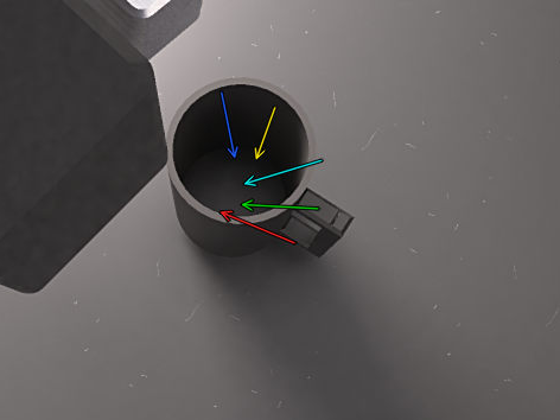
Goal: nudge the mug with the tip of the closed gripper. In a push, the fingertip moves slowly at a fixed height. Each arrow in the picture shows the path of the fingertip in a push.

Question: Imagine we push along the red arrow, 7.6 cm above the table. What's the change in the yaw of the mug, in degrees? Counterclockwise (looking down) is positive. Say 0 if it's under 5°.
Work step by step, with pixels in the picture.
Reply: The push goes from (294, 243) to (221, 212).
In the picture, it goes mostly left.
The center of mass is at (245, 187). Projected to the push's height, it's at (248, 170).
The push's line passes below the center of mass.
Pushing left, below the center of mass, turns it clockwise.
Answer: -32
